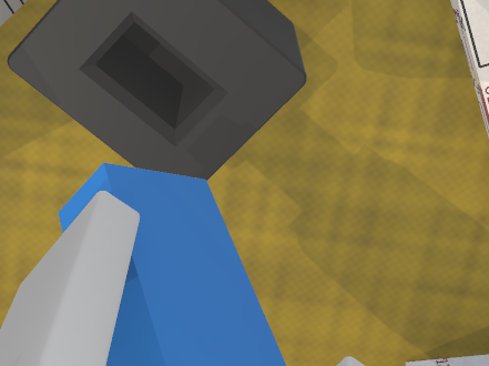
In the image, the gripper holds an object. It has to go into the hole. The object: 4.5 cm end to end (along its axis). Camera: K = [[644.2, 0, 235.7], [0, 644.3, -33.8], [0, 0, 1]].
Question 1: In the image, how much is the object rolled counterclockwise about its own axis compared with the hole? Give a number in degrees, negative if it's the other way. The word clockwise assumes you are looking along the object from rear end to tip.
4
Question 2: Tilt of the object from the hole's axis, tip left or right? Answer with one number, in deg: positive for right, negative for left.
-30
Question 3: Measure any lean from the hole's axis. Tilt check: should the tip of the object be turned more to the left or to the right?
right
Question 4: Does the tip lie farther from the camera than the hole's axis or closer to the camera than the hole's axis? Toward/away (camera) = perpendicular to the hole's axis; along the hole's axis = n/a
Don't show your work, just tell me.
farther
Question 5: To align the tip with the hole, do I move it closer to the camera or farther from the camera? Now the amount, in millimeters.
1.6 mm closer
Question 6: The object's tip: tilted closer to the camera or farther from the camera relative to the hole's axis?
closer
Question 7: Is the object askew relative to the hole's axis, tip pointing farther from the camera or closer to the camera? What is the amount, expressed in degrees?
19° closer
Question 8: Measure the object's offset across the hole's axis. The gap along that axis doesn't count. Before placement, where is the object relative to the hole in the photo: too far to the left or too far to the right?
It's too far to the right.
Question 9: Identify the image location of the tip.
(134, 191)
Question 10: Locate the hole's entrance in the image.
(154, 80)
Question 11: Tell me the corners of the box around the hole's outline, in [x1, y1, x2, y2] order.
[92, 24, 214, 134]
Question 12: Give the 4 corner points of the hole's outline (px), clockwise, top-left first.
(132, 24), (214, 93), (174, 134), (92, 68)
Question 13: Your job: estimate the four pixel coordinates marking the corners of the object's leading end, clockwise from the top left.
(103, 162), (198, 178), (161, 215), (63, 205)
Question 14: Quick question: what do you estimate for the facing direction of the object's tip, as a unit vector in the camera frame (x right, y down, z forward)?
[-0.39, -0.61, 0.69]
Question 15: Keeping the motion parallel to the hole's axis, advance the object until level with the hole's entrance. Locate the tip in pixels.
(161, 90)
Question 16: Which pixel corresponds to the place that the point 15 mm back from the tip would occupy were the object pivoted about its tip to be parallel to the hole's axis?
(116, 260)
